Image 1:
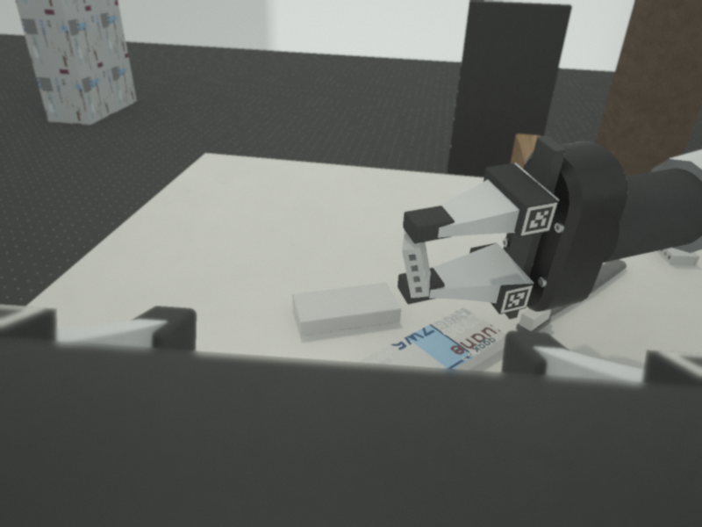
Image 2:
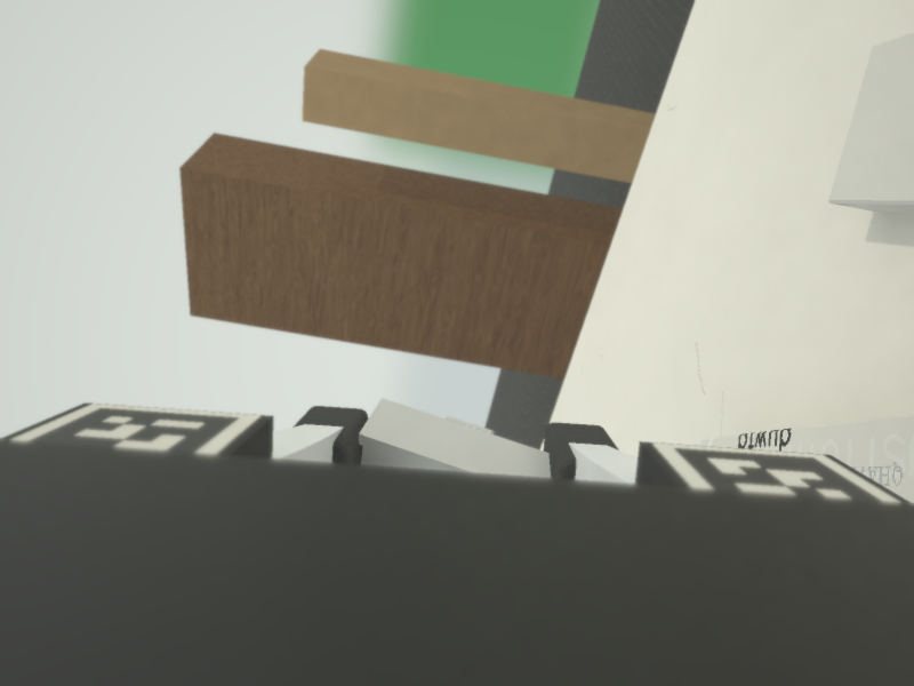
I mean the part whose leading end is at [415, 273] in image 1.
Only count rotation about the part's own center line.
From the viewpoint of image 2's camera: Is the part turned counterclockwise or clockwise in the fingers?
Clockwise

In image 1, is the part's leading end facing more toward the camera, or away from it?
Toward
